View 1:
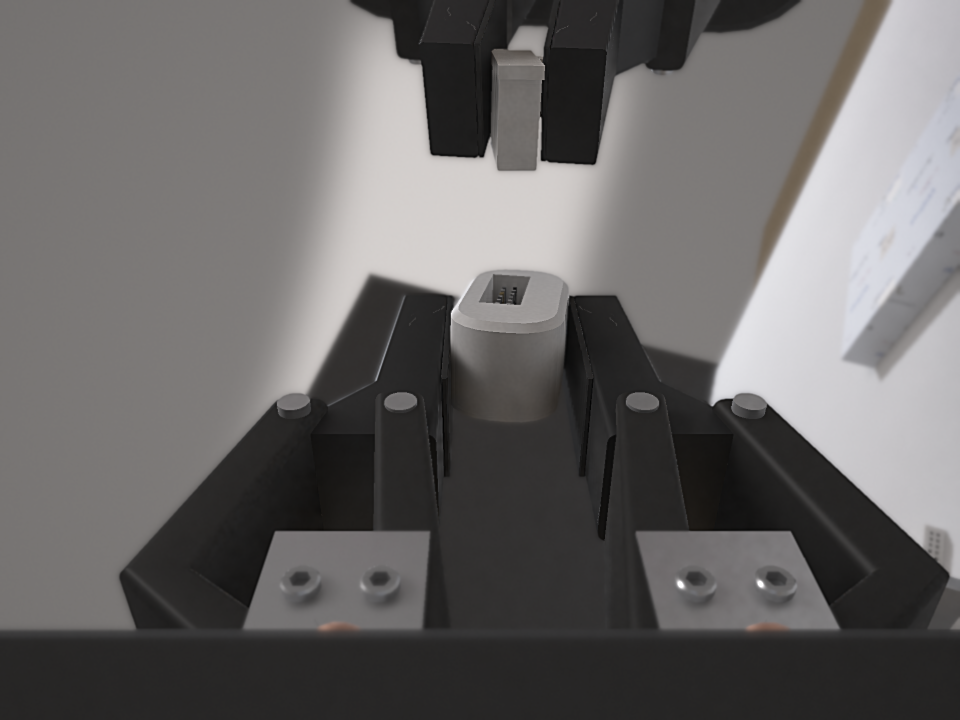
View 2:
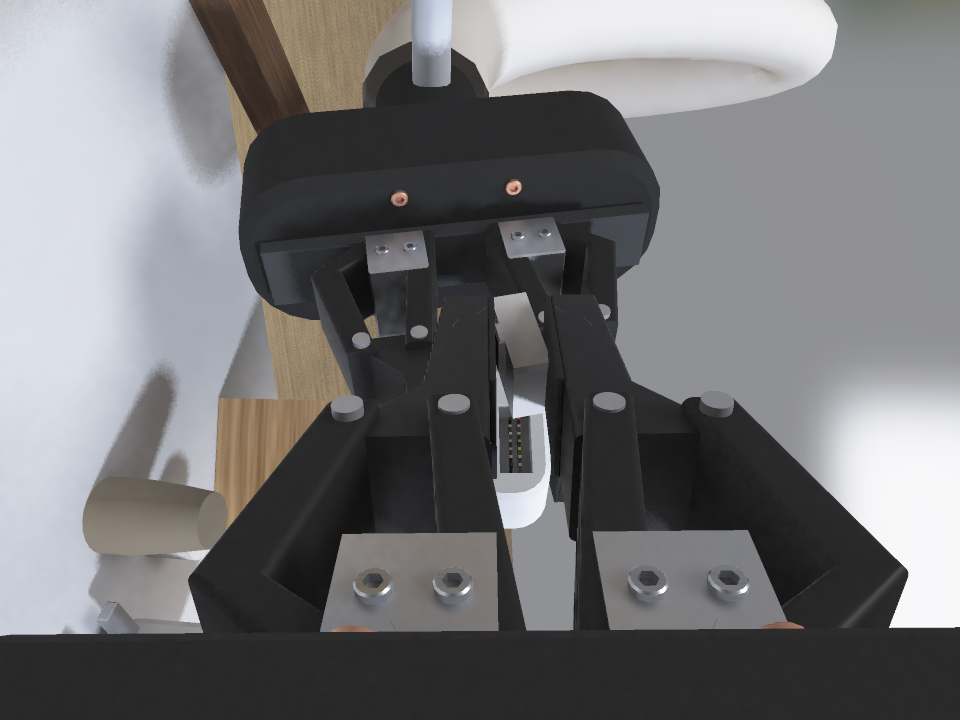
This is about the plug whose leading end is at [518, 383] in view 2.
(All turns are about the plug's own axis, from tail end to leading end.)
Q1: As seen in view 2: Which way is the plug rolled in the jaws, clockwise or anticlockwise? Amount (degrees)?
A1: 12 degrees anticlockwise
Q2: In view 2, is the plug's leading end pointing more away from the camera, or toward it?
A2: Away
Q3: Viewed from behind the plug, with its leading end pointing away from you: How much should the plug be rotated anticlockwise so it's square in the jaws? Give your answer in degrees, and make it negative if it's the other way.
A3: -12
